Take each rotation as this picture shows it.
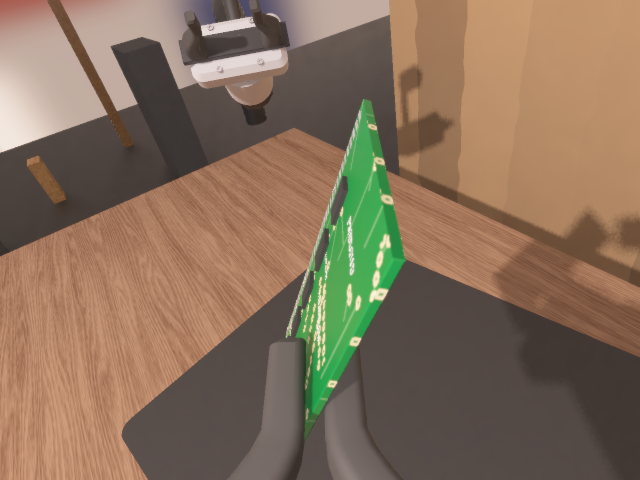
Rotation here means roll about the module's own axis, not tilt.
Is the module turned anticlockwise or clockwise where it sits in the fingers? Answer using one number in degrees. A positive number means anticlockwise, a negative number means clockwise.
-13.8
